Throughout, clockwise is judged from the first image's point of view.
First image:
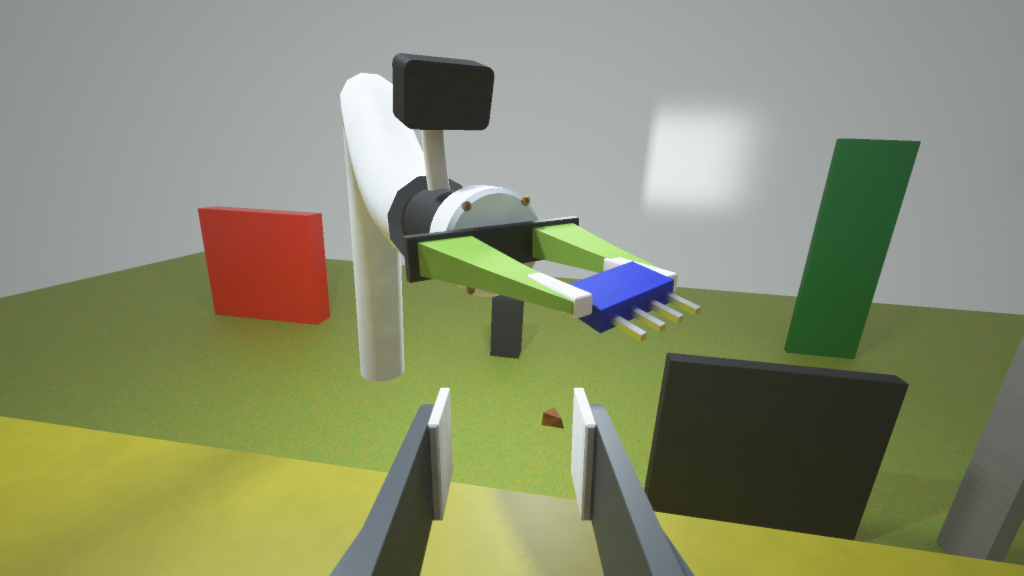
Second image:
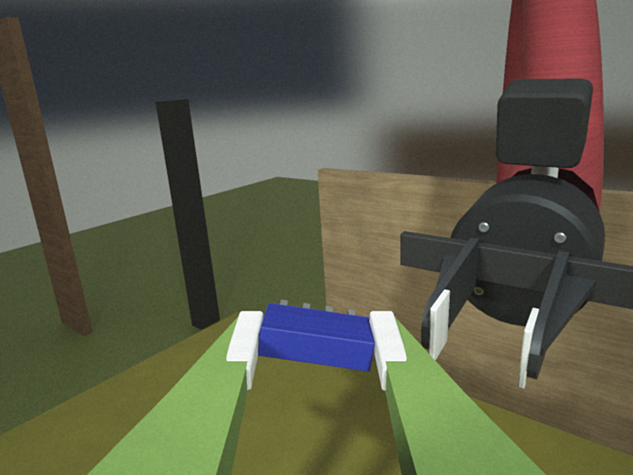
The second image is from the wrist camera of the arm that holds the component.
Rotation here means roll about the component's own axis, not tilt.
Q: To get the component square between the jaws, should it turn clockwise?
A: yes
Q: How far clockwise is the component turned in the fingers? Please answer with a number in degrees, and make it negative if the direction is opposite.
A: -8
